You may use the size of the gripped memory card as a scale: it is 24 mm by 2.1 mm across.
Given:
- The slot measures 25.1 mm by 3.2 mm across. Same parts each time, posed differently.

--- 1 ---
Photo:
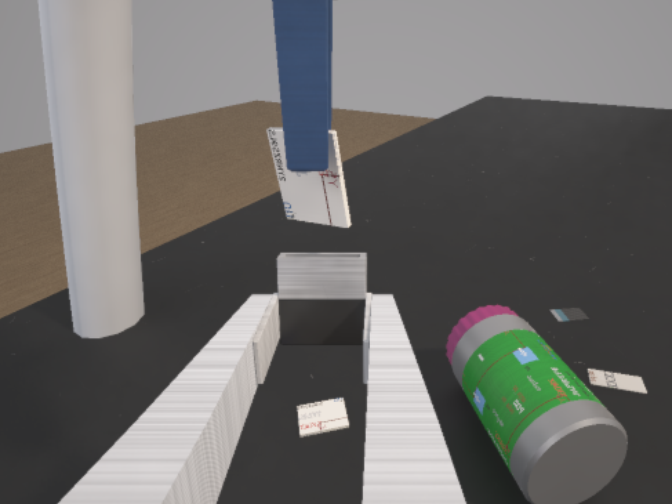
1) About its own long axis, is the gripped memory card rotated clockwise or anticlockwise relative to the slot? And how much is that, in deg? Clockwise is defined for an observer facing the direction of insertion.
26.5° clockwise
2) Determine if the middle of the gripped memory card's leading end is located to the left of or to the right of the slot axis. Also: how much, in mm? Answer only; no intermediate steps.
1.1 mm left
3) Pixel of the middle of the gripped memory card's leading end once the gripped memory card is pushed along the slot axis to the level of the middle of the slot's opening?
x=319, y=254
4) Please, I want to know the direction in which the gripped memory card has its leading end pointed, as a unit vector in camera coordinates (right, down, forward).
[0.11, 0.88, 0.45]
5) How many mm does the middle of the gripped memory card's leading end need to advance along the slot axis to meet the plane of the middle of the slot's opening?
11.2 mm

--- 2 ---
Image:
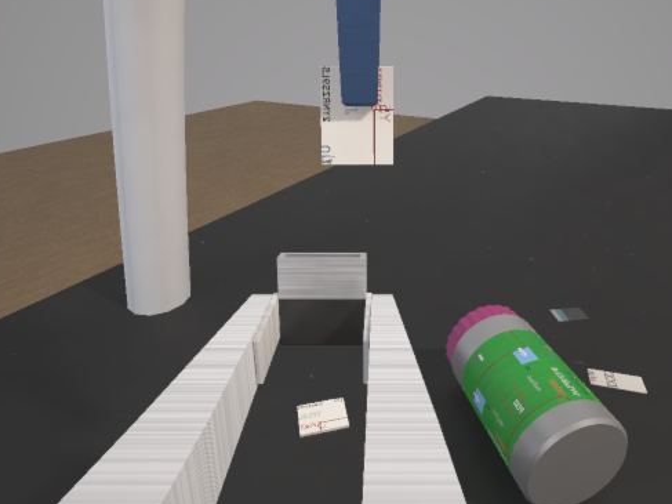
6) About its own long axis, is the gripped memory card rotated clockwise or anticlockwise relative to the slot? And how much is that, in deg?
0.7° clockwise
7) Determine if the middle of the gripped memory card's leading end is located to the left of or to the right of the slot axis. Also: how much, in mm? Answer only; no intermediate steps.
12.4 mm right
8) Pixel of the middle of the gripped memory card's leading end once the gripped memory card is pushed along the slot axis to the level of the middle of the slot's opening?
x=358, y=248
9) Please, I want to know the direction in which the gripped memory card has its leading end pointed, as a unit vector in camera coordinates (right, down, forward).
[0.00, 0.98, 0.18]
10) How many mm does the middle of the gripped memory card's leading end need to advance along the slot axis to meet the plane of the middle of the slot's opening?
29.5 mm

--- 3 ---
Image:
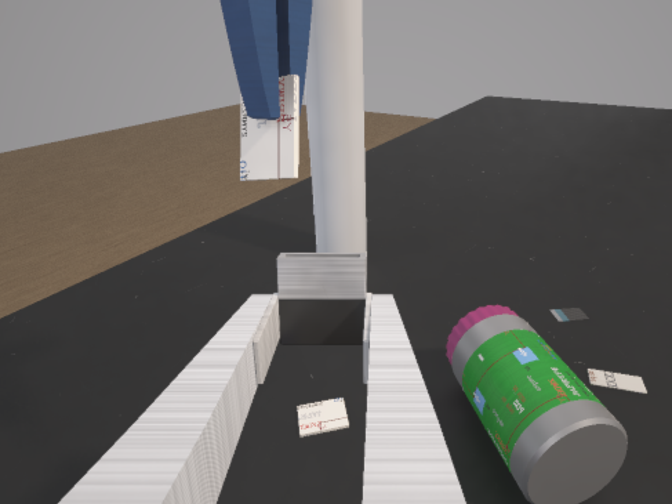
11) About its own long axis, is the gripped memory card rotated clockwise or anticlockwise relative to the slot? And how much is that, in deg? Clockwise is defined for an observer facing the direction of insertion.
32.1° clockwise
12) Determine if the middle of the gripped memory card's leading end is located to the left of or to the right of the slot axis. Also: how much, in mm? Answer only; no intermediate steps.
16.6 mm left
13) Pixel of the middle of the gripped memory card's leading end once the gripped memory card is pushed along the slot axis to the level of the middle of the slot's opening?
x=271, y=255
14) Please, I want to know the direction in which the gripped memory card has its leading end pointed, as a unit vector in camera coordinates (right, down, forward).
[0.00, 1.00, -0.02]
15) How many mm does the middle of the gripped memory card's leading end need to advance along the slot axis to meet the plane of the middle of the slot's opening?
25.7 mm

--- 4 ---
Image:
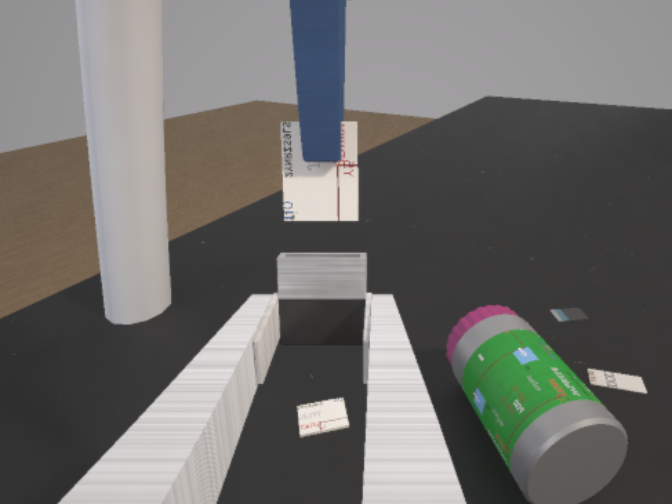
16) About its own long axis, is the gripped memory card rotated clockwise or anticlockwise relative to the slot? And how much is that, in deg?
0.0°
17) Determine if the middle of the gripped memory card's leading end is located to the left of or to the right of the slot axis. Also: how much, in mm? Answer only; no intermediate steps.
0.0 mm
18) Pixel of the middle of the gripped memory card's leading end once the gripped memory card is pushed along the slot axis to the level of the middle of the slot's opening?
x=322, y=255
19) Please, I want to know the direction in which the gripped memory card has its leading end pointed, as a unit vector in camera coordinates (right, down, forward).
[0.00, 0.98, 0.18]
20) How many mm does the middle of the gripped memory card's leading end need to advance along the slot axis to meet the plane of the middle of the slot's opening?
12.0 mm

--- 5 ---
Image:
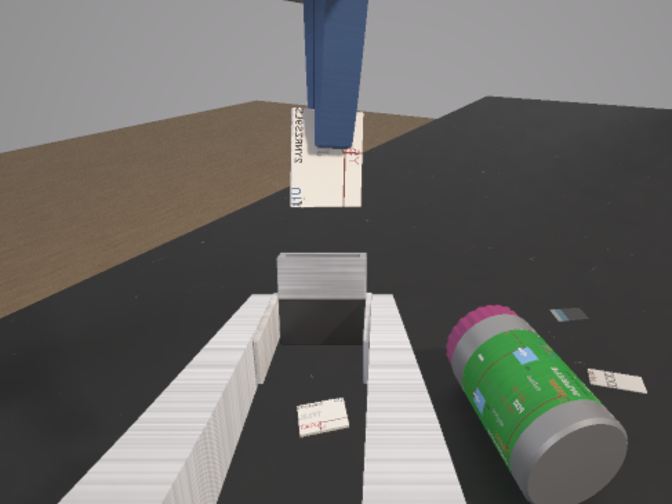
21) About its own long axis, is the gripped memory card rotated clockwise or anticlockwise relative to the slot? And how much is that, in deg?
24.4° anticlockwise
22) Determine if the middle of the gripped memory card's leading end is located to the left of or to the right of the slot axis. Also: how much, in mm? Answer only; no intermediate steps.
1.7 mm right
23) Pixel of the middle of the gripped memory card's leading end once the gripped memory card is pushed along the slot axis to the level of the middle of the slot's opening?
x=327, y=251
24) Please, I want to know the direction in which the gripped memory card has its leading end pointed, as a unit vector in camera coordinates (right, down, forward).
[-0.03, 1.00, 0.09]
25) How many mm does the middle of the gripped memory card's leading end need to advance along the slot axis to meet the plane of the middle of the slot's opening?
15.8 mm

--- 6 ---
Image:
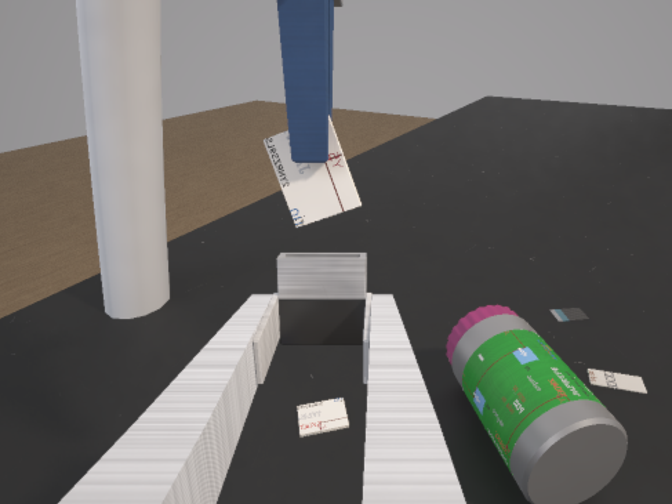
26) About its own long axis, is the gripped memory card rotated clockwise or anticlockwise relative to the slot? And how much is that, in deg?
7.6° clockwise
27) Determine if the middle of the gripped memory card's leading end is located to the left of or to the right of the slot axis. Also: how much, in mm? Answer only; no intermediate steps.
2.5 mm right
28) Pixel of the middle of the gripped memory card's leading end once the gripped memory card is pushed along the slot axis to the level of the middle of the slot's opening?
x=329, y=250
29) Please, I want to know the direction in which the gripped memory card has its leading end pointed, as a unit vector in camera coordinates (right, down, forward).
[0.34, 0.94, 0.10]
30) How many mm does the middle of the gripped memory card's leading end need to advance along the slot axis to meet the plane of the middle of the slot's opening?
11.9 mm

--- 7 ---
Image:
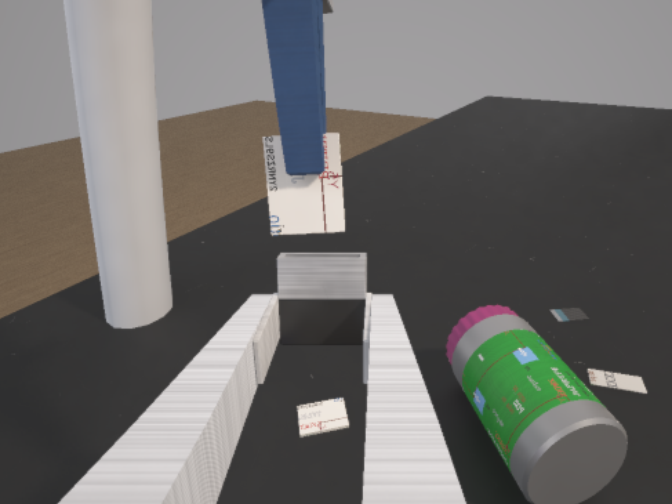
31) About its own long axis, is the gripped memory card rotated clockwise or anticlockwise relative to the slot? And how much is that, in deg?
0.1° clockwise
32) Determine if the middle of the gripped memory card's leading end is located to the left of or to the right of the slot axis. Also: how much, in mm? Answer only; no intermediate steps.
4.3 mm left
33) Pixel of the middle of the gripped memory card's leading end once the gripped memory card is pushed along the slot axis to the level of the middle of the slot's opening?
x=309, y=256
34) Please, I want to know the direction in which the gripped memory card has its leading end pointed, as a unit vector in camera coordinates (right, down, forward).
[0.05, 0.99, 0.16]
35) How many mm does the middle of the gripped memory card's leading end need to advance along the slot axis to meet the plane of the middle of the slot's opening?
8.0 mm

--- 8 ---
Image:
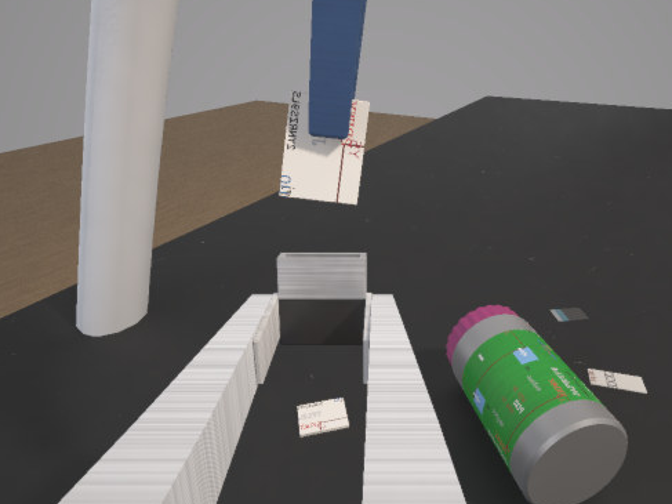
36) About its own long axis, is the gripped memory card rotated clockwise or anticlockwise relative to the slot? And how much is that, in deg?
6.5° anticlockwise
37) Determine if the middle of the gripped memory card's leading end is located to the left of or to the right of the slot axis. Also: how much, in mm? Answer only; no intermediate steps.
0.8 mm left
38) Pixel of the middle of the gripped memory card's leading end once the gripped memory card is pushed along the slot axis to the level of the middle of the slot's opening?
x=320, y=261
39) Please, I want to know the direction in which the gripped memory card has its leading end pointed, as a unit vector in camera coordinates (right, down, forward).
[-0.13, 0.98, 0.12]
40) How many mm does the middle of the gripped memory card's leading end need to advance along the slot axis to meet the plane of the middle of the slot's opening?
19.9 mm
